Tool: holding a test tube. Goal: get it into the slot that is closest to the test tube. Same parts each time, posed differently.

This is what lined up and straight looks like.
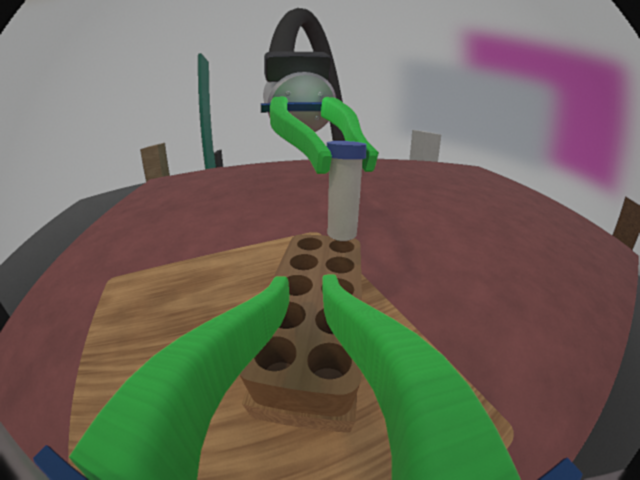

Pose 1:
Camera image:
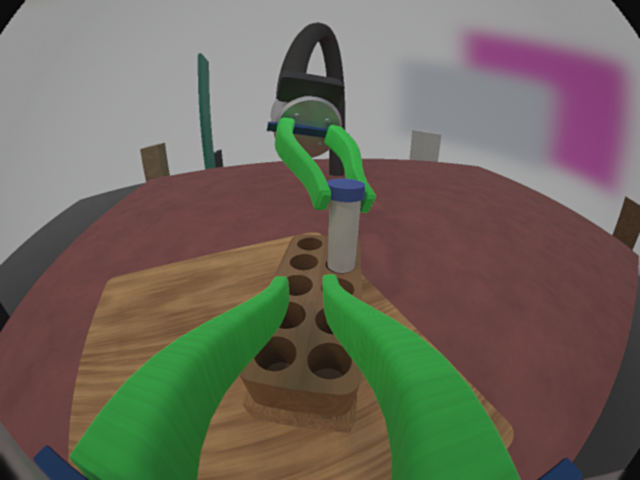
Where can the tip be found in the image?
[341, 265]

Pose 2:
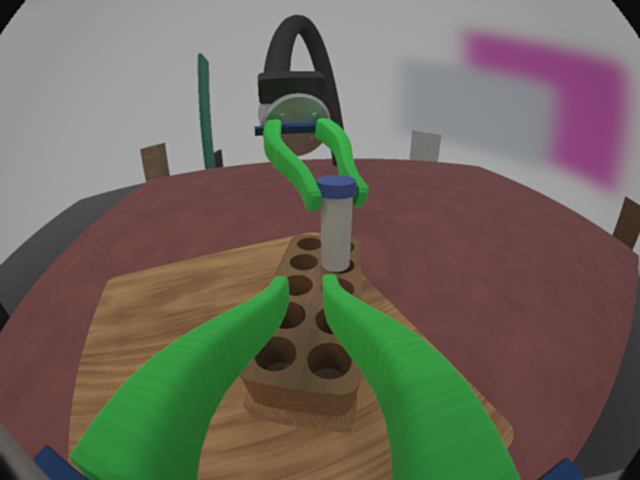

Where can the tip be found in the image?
[335, 264]

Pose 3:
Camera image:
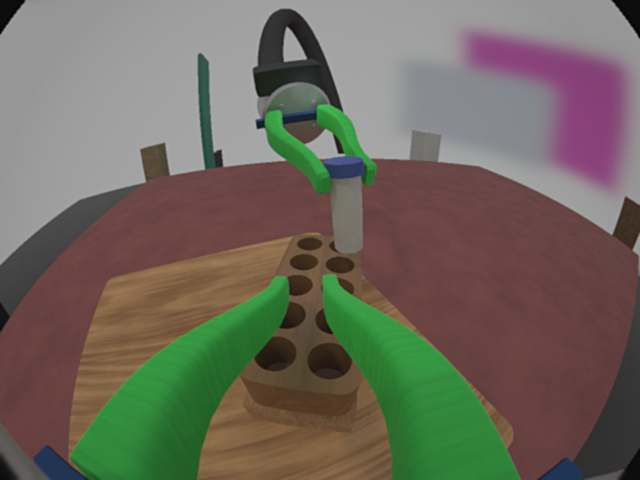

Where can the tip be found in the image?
[348, 246]
